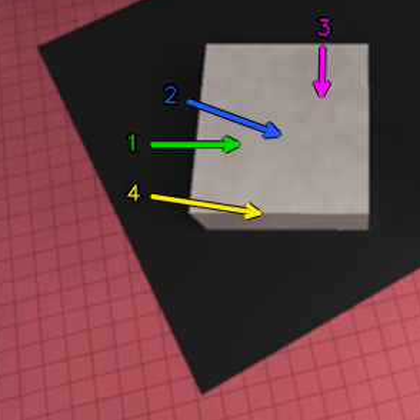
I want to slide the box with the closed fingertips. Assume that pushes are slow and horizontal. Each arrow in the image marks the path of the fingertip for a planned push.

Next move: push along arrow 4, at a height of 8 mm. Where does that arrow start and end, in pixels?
From (152, 196) to (258, 213)

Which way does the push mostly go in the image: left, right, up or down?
right

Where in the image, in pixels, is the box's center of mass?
(287, 137)

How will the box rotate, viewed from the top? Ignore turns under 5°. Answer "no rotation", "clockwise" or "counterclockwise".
counterclockwise
